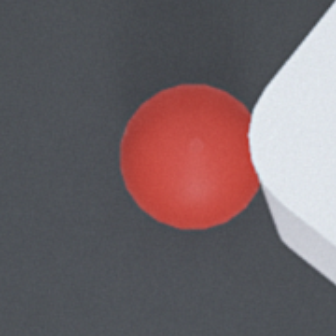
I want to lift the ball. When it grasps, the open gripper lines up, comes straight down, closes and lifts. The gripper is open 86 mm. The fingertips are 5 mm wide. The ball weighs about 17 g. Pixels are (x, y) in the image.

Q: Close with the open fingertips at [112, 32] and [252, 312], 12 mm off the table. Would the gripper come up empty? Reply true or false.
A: false
